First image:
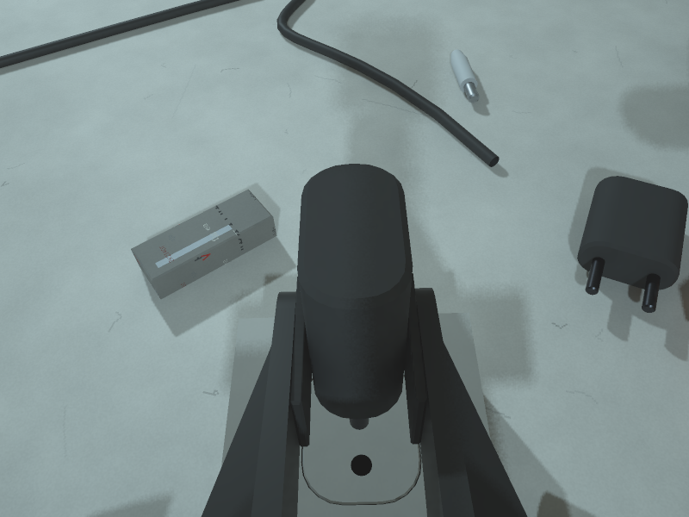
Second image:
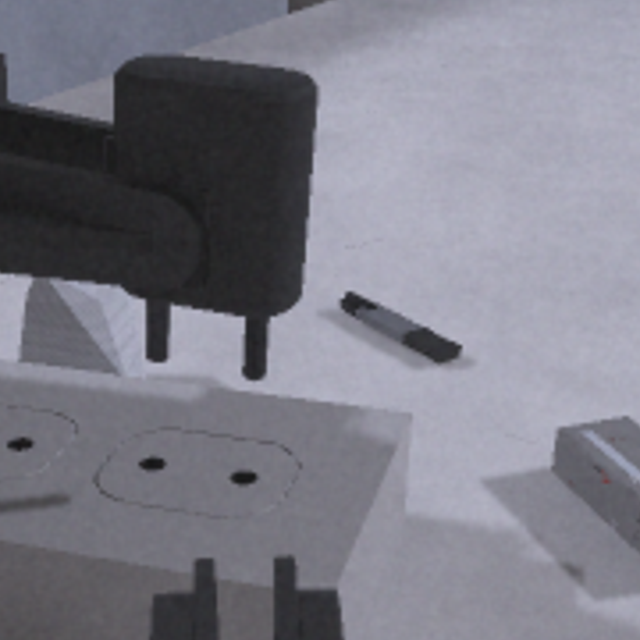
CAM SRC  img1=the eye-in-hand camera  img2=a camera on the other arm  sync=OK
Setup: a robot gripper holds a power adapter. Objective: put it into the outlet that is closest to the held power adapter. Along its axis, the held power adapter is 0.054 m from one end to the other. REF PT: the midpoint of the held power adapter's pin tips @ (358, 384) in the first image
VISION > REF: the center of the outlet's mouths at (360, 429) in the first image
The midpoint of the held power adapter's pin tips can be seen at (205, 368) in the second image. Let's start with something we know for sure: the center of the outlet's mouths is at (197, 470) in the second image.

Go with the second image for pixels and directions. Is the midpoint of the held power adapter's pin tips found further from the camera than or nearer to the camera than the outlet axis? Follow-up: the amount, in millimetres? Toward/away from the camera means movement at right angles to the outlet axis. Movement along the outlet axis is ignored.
0 mm

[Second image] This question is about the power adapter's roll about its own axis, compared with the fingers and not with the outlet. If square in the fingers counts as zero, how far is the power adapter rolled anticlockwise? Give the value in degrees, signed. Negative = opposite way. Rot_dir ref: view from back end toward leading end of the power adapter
0

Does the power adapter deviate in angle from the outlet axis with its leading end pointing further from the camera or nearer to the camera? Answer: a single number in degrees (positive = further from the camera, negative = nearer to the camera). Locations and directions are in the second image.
+1

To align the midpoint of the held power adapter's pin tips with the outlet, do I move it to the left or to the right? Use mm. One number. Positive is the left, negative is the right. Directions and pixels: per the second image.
+2

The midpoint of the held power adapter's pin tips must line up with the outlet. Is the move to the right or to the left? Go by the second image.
Left

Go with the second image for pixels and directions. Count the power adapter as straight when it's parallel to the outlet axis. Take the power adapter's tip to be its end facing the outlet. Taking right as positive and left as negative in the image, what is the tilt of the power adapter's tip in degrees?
-3°

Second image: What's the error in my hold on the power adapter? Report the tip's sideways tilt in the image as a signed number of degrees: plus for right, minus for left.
-3°

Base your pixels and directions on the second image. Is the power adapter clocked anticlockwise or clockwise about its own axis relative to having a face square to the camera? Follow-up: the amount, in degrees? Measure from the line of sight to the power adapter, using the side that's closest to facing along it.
Clockwise, 18°

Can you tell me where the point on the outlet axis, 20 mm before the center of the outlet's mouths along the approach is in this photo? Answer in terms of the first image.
(359, 396)

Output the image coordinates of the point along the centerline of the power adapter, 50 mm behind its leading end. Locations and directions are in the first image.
(354, 238)

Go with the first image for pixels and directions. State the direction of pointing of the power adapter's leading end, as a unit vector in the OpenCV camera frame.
[0.03, 0.66, 0.75]

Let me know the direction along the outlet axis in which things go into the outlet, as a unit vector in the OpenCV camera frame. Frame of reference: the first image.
[0.03, 0.62, 0.79]

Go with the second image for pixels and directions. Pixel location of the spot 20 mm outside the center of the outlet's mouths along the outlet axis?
(194, 378)

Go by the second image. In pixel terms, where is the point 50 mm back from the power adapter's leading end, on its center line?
(215, 94)

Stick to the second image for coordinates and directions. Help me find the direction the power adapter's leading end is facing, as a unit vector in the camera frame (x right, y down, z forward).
[-0.04, 0.83, 0.55]

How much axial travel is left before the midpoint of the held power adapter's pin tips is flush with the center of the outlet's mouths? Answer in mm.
22 mm

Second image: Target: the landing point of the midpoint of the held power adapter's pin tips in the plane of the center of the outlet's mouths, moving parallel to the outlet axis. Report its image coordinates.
(208, 471)

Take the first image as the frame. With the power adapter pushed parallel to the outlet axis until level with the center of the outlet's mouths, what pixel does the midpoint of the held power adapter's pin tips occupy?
(359, 421)

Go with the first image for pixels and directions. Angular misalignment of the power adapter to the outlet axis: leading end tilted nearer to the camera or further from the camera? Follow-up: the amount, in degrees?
Nearer, 4°
